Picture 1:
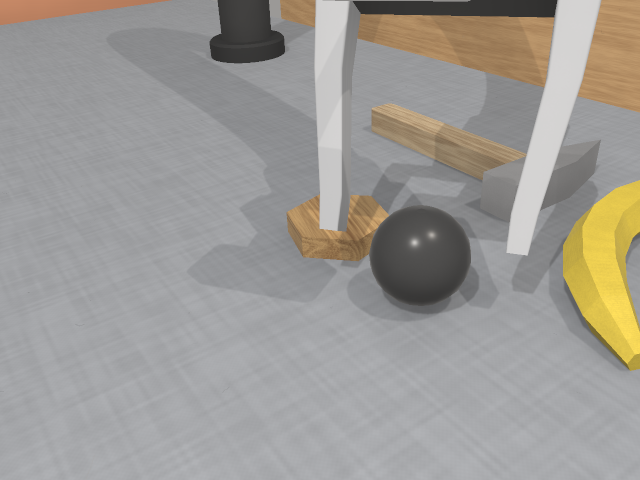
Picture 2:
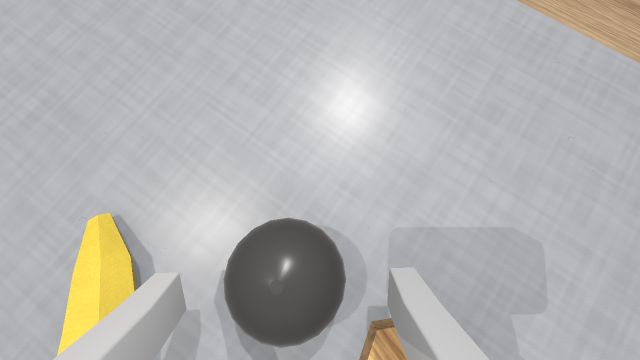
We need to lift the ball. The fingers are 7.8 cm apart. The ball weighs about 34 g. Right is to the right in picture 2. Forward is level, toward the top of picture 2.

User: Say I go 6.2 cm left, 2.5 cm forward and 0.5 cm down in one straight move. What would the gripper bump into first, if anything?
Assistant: The ball
